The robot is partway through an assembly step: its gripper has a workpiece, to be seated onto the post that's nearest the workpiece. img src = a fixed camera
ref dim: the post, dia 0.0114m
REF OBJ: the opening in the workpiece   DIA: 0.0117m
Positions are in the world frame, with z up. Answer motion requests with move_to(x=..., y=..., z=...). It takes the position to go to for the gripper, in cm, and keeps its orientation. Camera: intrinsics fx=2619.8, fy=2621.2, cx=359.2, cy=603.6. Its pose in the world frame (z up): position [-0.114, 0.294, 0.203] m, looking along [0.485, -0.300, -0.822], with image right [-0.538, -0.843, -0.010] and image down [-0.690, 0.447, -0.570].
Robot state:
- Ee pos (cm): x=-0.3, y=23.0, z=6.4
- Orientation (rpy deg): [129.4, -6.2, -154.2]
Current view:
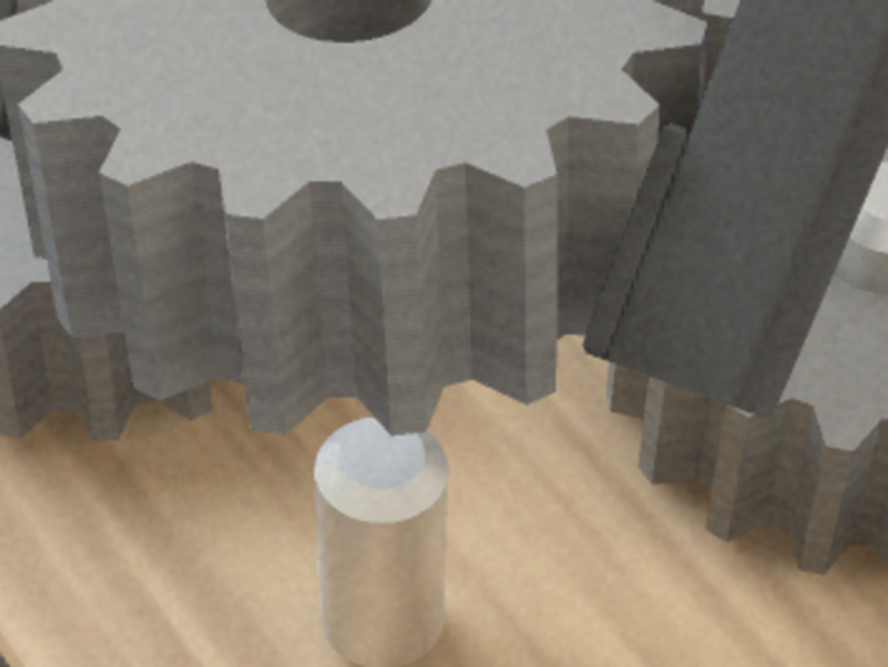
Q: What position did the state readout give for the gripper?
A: x=-0.3, y=23.0, z=6.4
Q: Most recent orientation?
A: [129.4, -6.2, -154.2]
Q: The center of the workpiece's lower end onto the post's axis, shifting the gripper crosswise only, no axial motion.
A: move_to(x=-0.2, y=22.8, z=6.4)
